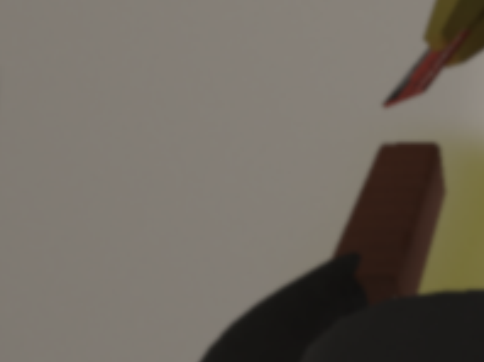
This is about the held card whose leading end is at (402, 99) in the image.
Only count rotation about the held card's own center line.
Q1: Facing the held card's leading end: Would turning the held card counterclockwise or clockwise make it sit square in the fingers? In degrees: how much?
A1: clockwise, 6 deg
